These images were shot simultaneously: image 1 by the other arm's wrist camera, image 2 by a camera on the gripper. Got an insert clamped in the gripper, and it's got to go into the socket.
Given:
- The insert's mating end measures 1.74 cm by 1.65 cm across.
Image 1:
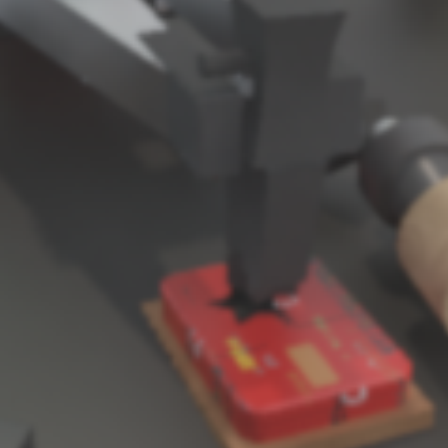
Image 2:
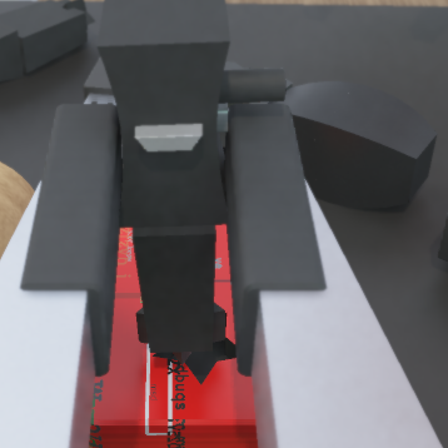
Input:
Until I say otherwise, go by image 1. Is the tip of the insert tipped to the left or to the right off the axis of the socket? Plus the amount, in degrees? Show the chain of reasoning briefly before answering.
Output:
Tip at (263,285)
50 mm back along its center line: (279,91)
If it were straight, that would be at (270,91)
The difference has a component of 8.9 px to the right
At about 4.64 px/mm, that's 8.9 / 4.64 = 1.9 mm
Its rear end leans asin(1.9 / 50) = 2° that way, so its tip points to the left
Answer: 2° left

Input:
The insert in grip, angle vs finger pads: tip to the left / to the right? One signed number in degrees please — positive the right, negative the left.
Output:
-3

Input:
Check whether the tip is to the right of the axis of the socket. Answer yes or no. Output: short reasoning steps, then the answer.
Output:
Tip at (263,285), socket at (248,302)
Gap along the axis ≈ 3.9 mm
Pushed straight in, it lands at (263,299)
Its miss has a component of 14.5 px to the right
Scale that way ≈ 4.25 px/mm
Offset = 14.5 / 4.25 = 3.4 mm
Answer: yes

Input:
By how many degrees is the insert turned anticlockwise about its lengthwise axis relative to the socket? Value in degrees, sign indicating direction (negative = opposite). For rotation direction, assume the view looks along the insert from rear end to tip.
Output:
0

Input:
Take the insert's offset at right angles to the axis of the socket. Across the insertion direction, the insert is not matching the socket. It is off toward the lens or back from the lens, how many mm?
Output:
Back from the lens, 1.5 mm.

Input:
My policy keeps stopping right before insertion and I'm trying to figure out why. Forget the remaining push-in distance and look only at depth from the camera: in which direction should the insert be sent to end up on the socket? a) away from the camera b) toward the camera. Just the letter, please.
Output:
b
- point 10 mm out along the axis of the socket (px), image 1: (249,266)
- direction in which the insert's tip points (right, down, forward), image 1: [-0.08, 0.88, 0.47]
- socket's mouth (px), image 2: (199,343)
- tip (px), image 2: (181,331)
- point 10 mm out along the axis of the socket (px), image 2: (200,311)
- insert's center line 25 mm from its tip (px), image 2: (176,241)
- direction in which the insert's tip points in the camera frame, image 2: [0.04, 0.79, 0.61]
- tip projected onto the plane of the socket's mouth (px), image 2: (181,343)

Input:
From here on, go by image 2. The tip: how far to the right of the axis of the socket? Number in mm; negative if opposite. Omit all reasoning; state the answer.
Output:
-3.7

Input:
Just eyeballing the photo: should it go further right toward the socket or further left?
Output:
It should go further right.
